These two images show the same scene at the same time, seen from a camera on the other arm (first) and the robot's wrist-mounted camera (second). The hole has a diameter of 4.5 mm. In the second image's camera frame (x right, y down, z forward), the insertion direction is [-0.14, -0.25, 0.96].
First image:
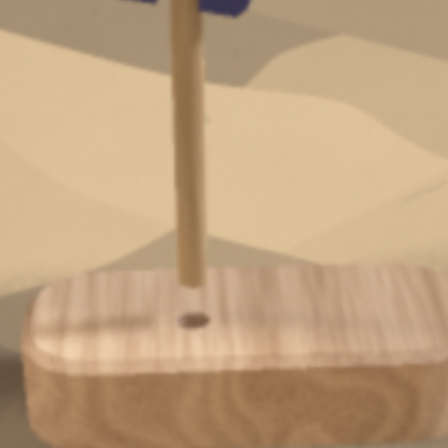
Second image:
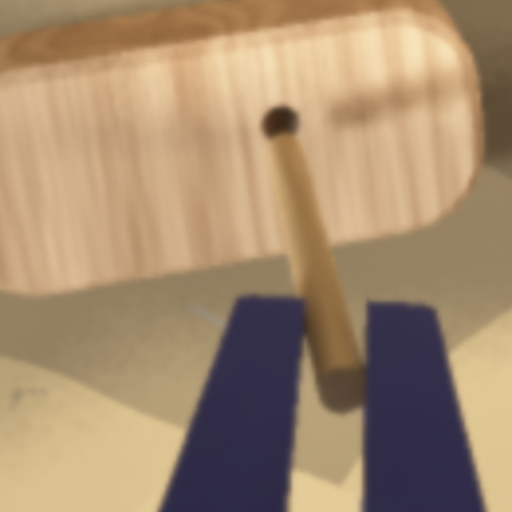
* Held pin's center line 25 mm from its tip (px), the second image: [308, 246]
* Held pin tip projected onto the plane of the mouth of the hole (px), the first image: [194, 317]
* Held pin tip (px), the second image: [284, 150]
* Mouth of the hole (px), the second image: [281, 124]
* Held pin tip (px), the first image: [193, 280]
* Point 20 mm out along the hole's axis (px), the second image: [299, 202]

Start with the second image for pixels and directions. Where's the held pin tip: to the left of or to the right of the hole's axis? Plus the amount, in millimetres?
0.3 mm left

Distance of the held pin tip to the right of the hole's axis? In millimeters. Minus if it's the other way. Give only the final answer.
-0.3
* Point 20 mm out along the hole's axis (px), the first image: [189, 185]
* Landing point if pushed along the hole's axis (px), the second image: [280, 129]

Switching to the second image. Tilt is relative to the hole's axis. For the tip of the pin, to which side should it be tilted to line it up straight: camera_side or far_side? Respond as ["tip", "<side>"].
["tip", "camera_side"]

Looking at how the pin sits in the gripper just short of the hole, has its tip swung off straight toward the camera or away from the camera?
Its tip has swung 3° away from the camera.

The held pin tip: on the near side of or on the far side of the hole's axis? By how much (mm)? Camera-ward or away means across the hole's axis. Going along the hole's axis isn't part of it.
0.6 mm to the far side
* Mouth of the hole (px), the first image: [192, 320]
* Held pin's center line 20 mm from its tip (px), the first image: [189, 146]
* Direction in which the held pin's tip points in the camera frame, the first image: [-0.01, 0.79, 0.61]

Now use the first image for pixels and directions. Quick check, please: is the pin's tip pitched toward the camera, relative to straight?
No
